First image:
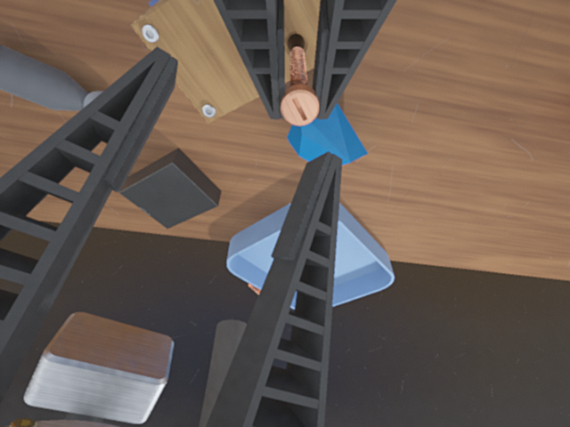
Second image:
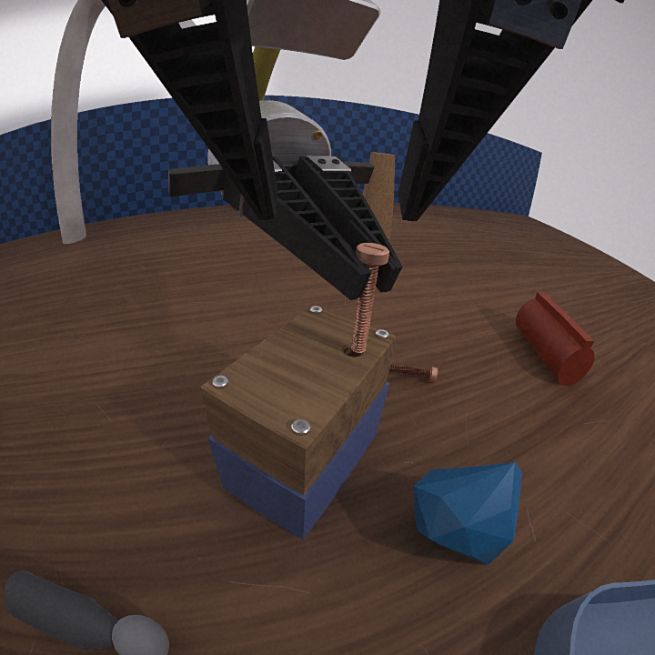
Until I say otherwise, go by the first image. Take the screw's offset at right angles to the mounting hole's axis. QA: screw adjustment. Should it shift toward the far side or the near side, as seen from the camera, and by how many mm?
Near side, 2.9 mm
